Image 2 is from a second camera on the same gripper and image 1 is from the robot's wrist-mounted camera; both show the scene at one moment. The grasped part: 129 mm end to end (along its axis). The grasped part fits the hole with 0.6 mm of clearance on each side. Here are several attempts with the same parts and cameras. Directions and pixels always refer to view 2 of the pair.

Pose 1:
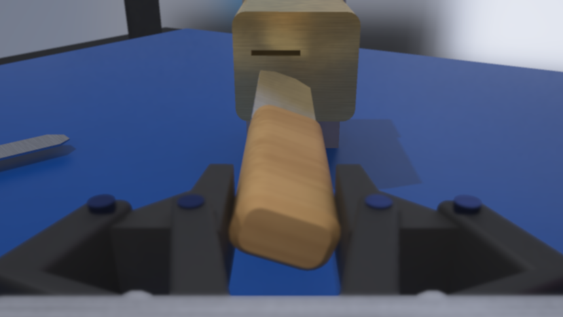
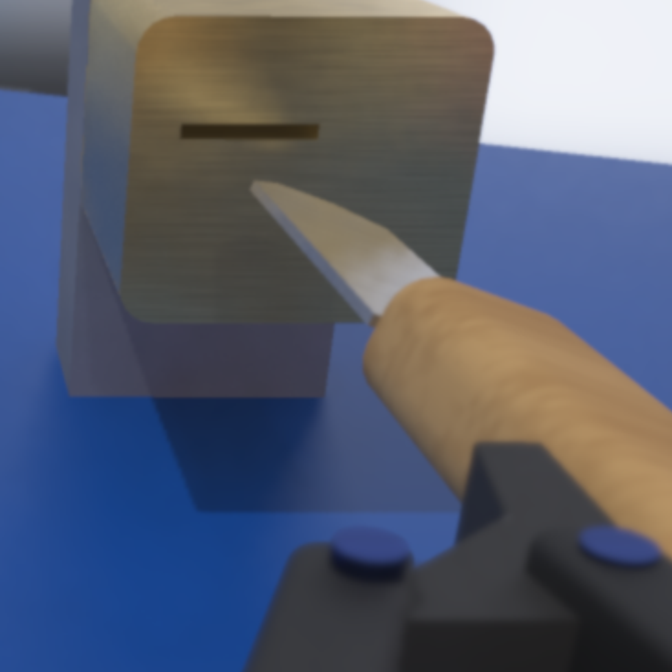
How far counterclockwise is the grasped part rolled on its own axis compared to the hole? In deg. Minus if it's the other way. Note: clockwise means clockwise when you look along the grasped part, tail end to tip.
-19
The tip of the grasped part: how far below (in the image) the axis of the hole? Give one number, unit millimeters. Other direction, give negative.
+5
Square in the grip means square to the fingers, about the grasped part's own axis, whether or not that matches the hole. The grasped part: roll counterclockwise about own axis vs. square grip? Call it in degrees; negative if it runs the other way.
-19

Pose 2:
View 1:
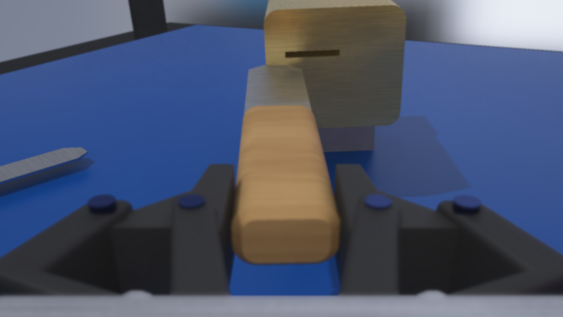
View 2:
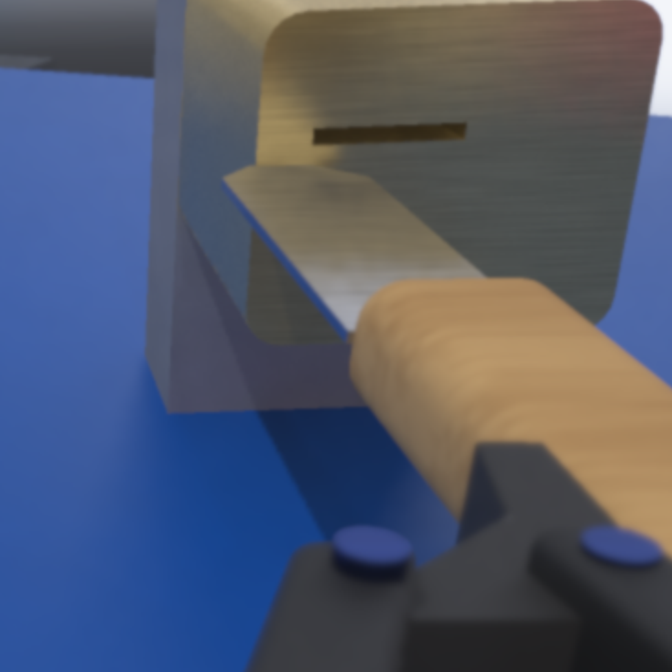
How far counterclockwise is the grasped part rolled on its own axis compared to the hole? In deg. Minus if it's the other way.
-2
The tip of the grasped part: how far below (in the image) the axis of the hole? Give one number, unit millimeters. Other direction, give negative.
+5
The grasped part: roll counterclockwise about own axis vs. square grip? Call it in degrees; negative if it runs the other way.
0

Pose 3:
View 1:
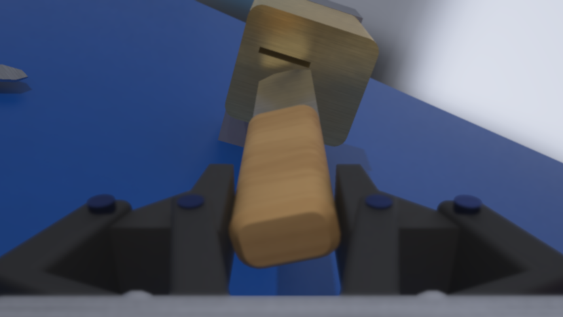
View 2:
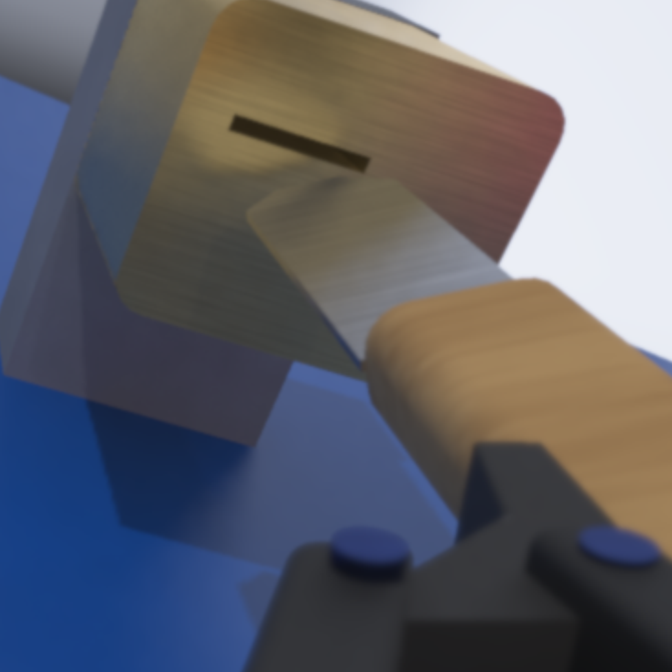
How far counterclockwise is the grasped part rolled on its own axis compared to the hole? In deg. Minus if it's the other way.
+30
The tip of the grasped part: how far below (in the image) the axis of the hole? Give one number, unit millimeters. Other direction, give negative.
+5
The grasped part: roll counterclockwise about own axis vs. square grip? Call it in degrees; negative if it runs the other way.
+13
